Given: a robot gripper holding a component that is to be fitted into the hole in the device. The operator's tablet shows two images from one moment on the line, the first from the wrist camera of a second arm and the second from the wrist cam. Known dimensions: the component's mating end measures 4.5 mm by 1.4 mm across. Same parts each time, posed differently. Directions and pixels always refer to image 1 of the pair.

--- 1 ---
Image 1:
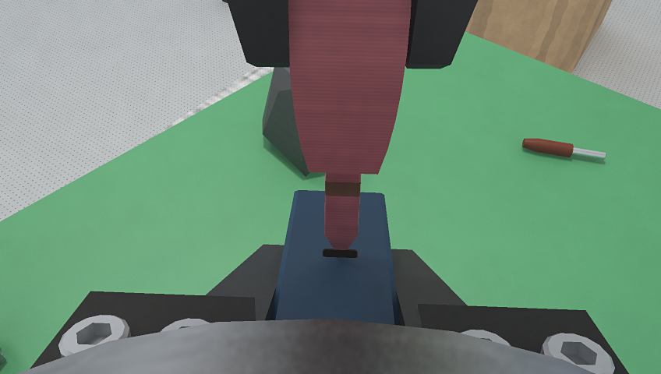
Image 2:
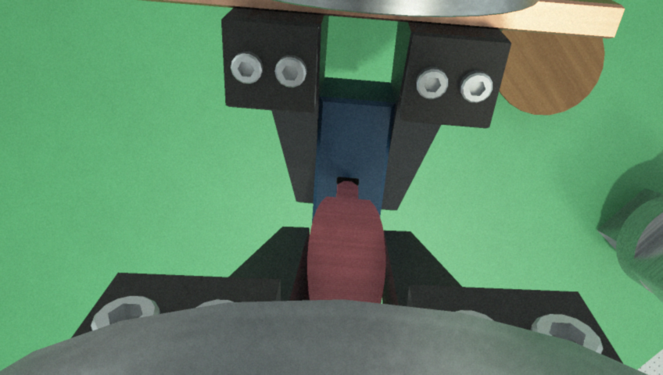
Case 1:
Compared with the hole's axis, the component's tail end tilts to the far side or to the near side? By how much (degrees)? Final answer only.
0°
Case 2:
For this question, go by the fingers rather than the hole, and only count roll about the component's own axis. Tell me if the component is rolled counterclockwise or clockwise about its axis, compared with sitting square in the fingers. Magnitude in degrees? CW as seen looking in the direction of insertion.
clockwise, 3°
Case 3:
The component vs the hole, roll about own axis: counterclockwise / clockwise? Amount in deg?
0°
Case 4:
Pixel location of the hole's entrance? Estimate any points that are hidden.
[340, 253]
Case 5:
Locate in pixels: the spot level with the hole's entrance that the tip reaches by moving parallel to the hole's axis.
[340, 253]
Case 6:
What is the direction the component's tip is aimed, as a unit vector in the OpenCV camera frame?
[-0.02, 0.87, 0.50]

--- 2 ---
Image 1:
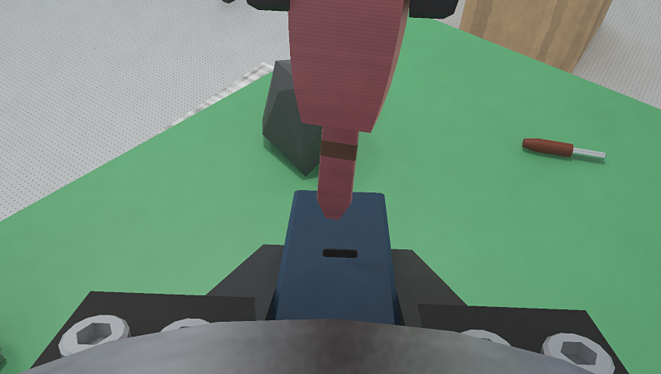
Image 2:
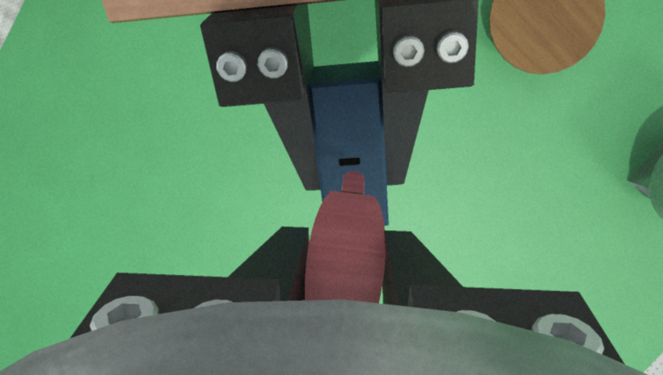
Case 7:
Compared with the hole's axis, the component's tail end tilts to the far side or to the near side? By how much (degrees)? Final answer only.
far side, 5°
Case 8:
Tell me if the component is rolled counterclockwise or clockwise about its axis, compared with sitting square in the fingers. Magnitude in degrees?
clockwise, 4°
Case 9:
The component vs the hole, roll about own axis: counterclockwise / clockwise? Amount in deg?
clockwise, 11°
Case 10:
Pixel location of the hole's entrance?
[340, 253]
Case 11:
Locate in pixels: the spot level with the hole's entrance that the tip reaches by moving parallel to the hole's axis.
[331, 252]
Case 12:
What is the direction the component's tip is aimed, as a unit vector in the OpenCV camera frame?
[-0.08, 0.90, 0.42]

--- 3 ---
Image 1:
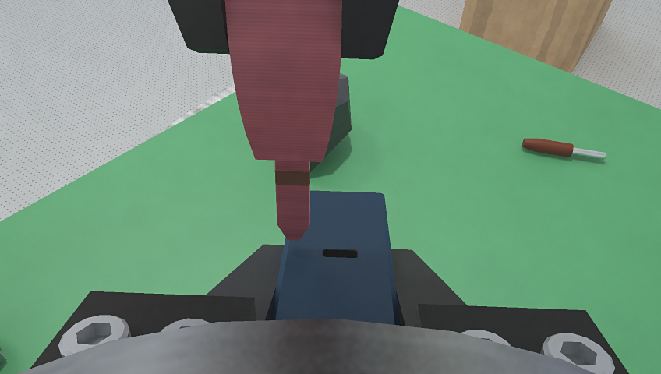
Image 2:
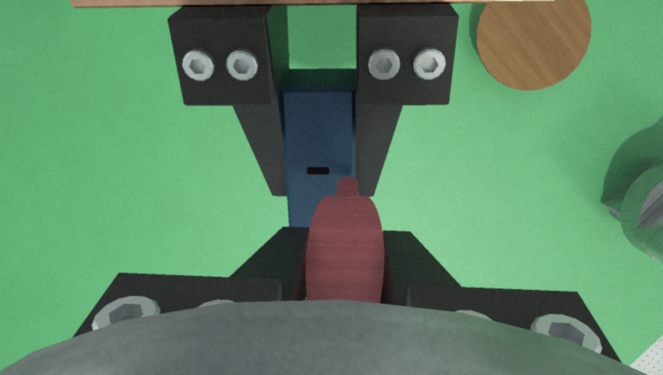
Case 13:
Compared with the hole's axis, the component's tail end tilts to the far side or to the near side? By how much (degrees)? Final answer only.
far side, 2°
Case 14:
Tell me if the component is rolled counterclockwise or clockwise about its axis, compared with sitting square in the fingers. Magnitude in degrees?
counterclockwise, 1°
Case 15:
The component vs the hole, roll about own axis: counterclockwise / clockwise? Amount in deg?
clockwise, 1°
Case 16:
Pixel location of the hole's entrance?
[340, 253]
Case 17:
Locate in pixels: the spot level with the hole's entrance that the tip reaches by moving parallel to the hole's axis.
[294, 246]
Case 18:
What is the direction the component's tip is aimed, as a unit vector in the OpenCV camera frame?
[-0.02, 0.88, 0.47]

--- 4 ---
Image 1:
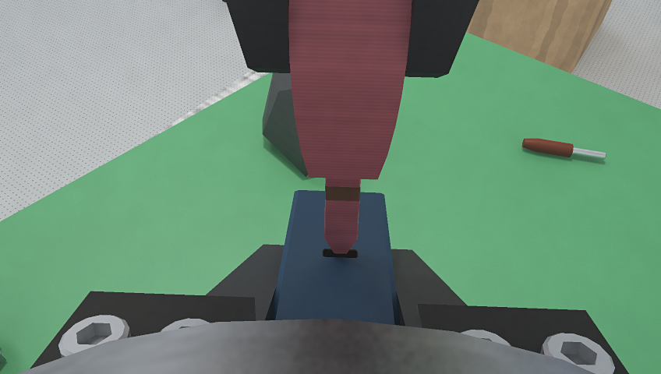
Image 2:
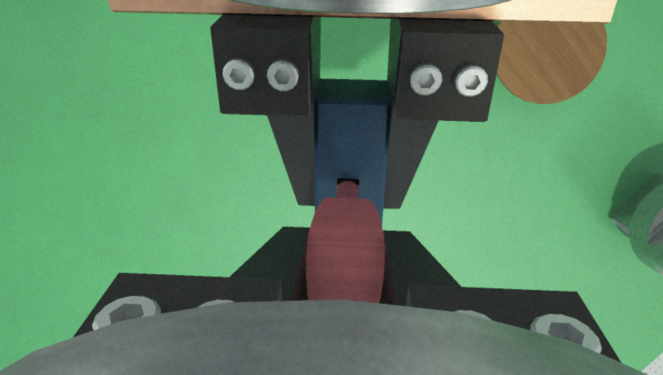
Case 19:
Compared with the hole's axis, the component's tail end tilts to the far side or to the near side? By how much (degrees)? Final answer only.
0°
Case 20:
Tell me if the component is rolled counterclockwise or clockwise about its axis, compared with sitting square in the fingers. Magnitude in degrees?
0°
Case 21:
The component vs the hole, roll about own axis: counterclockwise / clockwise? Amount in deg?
0°
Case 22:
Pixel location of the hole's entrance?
[340, 253]
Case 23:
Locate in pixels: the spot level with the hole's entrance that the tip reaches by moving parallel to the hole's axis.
[340, 253]
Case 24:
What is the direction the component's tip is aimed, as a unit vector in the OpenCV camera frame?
[-0.02, 0.87, 0.50]
